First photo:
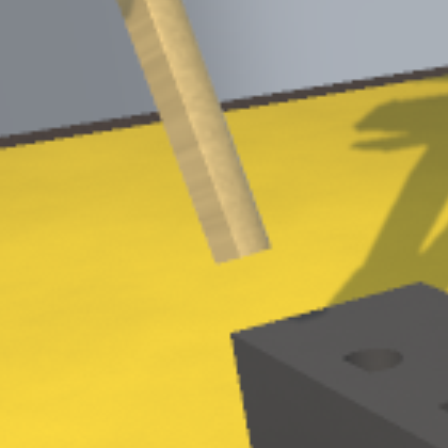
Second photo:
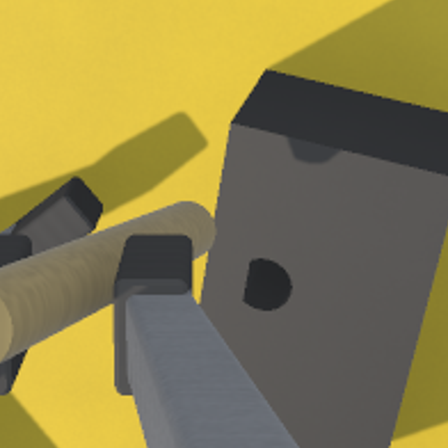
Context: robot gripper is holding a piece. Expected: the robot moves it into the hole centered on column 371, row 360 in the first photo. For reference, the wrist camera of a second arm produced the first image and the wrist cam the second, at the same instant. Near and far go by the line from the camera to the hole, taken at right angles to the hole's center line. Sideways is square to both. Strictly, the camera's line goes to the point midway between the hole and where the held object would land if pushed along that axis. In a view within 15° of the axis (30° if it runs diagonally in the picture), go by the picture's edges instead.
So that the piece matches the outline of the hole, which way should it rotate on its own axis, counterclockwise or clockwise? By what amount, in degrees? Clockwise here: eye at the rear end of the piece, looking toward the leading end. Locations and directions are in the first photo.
8.8° clockwise

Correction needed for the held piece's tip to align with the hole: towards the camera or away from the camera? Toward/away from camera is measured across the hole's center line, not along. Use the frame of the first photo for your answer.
Towards

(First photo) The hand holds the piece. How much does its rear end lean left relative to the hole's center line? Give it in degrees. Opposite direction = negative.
+11.3

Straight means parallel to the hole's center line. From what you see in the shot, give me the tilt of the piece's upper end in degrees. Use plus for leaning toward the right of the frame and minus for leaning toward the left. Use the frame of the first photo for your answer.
-11.3°

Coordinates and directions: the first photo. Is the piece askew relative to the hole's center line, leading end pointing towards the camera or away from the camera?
Towards

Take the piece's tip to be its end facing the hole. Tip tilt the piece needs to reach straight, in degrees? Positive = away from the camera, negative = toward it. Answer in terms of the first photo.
+14.3°

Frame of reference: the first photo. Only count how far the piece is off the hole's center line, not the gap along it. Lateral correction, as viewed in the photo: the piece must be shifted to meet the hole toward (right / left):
Right

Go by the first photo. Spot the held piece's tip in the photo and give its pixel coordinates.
(242, 256)

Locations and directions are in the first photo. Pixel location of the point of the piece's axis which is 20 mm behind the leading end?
(188, 109)

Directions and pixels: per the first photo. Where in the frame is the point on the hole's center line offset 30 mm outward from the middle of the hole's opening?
(344, 141)

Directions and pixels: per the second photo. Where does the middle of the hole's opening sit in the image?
(263, 284)

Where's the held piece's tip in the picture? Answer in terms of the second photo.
(187, 230)

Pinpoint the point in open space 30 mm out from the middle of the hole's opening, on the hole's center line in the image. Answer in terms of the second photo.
(214, 388)

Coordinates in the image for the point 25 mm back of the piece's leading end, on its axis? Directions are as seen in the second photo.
(131, 255)

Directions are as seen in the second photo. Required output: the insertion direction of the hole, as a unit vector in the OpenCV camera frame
[0.24, -0.42, 0.87]

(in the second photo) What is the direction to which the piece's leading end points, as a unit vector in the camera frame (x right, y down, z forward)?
[0.24, -0.12, 0.96]

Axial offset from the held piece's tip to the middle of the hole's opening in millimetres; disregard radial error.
14.2 mm

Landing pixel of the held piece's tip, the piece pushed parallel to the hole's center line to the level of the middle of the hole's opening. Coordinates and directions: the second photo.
(212, 189)

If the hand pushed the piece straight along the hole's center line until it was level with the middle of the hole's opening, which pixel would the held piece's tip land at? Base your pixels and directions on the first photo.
(259, 354)

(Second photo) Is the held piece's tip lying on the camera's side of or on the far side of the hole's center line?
Camera's side

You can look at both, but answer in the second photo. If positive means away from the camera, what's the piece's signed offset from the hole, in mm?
-10.3 mm
